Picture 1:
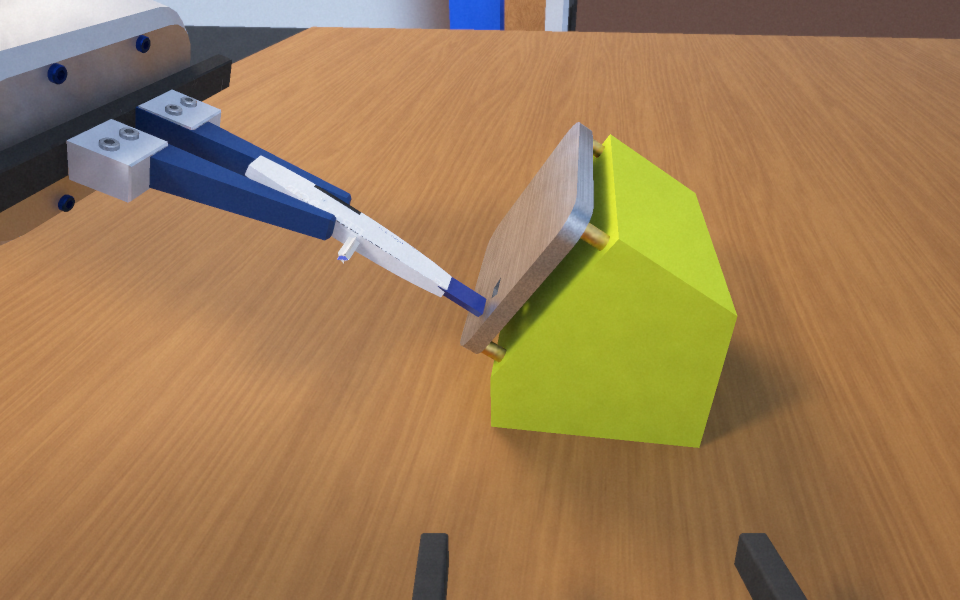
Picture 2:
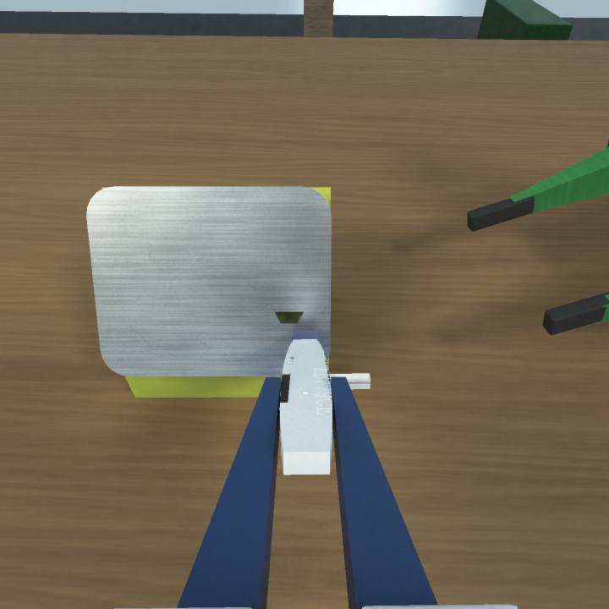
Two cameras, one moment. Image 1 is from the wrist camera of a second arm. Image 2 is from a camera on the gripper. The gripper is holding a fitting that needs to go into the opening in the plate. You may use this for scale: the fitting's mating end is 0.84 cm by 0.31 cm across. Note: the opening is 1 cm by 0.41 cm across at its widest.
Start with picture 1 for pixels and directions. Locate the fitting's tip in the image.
(482, 309)
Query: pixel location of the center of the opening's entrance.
(495, 289)
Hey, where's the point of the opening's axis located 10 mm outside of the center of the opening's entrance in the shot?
(469, 273)
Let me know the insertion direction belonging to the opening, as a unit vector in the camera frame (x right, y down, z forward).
[0.84, 0.50, 0.20]
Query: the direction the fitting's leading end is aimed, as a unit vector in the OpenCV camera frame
[0.82, 0.53, 0.22]
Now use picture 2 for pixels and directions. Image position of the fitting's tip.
(305, 334)
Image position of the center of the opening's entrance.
(289, 317)
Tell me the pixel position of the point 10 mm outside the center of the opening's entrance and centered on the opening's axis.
(288, 325)
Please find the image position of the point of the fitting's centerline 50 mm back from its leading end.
(305, 388)
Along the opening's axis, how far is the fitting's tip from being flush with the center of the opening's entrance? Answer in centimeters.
0.1 cm
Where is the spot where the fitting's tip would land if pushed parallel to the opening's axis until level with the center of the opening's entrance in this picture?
(305, 333)
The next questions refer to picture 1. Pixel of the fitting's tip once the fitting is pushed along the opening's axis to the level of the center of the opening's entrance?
(484, 310)
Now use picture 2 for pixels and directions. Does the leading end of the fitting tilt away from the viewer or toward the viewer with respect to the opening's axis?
away
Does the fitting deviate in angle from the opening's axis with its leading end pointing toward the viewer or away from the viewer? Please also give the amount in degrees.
away, 2 degrees
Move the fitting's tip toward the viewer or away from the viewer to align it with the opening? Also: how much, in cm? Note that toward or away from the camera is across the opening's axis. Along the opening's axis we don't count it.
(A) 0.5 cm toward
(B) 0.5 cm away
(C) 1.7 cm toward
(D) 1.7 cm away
A
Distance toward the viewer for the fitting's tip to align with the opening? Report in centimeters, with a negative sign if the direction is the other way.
0.5
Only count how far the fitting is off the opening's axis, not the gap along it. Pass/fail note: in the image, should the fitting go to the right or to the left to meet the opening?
To the left
